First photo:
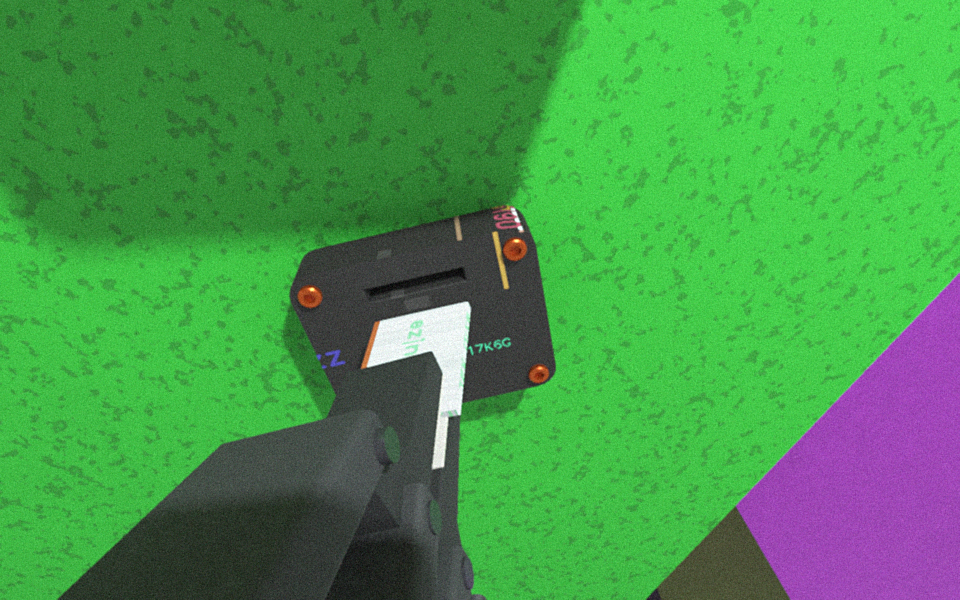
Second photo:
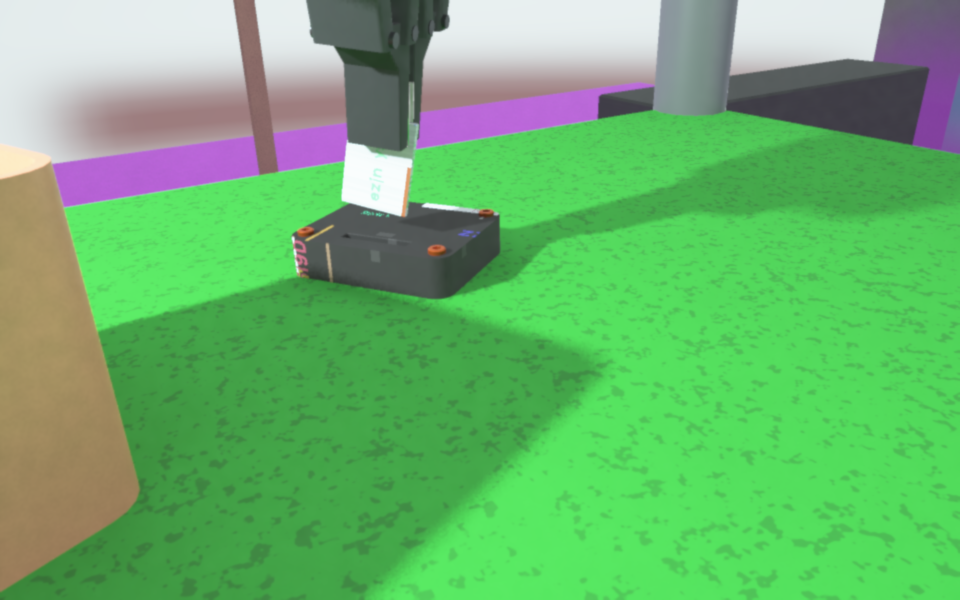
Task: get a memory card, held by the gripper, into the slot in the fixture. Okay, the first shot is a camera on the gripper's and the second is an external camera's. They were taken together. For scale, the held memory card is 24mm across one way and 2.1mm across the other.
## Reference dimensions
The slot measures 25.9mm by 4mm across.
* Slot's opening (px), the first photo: (415, 285)
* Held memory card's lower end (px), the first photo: (422, 314)
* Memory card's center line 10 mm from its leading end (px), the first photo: (416, 343)
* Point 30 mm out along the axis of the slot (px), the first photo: (414, 359)
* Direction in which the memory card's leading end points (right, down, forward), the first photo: [0.05, -0.63, 0.78]
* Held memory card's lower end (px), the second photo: (374, 208)
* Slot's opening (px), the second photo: (375, 239)
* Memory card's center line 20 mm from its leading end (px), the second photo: (380, 152)
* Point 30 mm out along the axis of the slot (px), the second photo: (368, 155)
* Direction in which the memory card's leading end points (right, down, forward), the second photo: [-0.16, 0.90, 0.41]
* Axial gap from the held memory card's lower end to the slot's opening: 10.6 mm
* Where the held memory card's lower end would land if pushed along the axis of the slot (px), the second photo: (376, 236)
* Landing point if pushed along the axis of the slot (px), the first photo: (421, 292)
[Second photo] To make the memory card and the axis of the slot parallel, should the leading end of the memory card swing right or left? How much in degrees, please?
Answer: Right, 10.6°
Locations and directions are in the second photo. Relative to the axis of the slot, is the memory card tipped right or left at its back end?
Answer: Right
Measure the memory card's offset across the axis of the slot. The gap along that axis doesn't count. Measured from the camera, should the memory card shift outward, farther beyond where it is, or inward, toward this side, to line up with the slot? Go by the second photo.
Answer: Inward
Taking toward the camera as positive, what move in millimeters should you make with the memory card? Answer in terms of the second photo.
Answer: 2.5 mm
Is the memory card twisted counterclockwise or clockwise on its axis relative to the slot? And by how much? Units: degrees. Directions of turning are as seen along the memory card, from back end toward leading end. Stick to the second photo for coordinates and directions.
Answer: Counterclockwise, 6.4°
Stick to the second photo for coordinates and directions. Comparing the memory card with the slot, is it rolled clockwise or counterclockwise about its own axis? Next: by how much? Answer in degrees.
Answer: Counterclockwise, 6.4°
